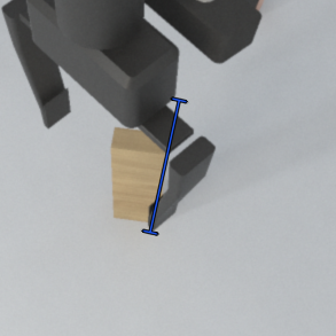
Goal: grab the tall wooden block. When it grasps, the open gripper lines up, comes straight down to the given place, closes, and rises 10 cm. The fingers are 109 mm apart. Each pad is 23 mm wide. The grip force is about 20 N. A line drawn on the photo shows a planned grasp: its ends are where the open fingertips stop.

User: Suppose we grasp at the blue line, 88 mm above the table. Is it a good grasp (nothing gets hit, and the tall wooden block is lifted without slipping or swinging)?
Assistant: Yes
